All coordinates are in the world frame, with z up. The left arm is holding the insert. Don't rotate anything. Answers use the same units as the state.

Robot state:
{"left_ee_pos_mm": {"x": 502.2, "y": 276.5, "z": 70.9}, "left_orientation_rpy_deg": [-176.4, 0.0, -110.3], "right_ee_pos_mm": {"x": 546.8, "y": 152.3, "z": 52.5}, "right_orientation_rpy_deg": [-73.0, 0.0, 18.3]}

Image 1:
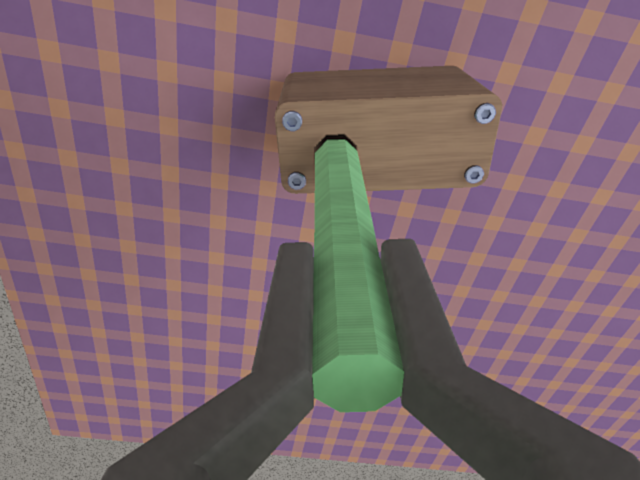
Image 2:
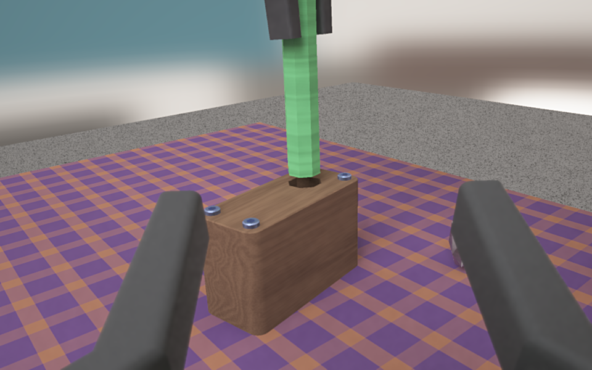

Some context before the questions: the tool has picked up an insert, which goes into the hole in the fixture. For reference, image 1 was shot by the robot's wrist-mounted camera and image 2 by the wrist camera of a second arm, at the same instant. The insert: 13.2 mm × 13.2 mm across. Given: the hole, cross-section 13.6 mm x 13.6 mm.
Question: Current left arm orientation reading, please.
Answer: [-176.4, 0.0, -110.3]
